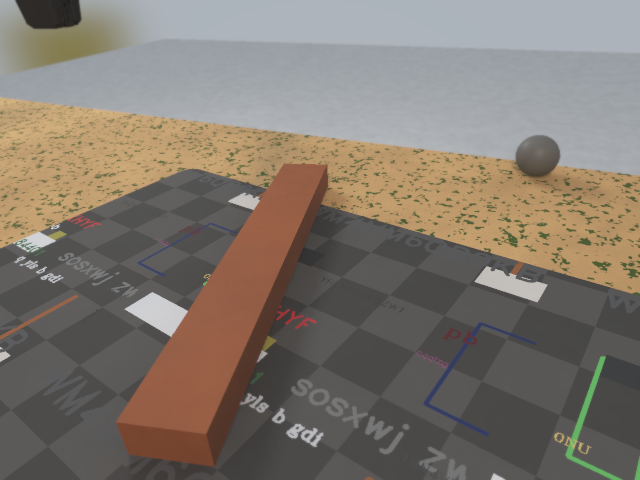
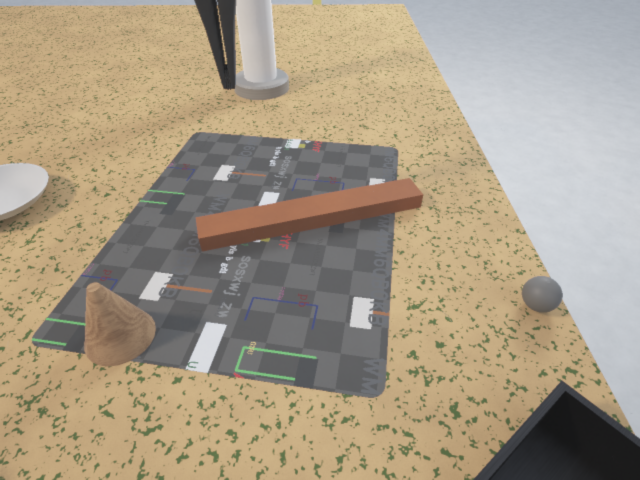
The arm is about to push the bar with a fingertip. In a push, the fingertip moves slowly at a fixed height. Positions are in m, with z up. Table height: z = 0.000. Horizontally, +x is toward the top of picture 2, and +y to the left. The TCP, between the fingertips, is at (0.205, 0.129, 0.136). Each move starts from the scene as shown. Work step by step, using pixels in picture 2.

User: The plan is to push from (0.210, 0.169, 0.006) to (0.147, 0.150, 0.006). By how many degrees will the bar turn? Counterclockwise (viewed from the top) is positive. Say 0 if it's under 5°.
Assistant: Center of mass: (313, 212)
Path: (211, 203) to (218, 242)
Looking along the push, its line passes 0.100 m right of the center of mass.
Pushing on the right turns it counterclockwise.
Answer: 15

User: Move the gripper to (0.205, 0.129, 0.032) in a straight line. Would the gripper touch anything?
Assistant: Path of the gripper's tip: (229, 86) to (245, 185)
Height above the table: 0.136 m to 0.032 m
Nothing is in the way.
Answer: No.

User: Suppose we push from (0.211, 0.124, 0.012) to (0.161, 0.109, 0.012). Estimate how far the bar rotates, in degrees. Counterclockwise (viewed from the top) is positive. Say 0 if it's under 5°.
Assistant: Center of mass: (313, 212)
Path: (252, 197) to (261, 227)
Looking along the push, its line passes 0.056 m right of the center of mass.
Pushing on the right turns it counterclockwise.
Answer: 17
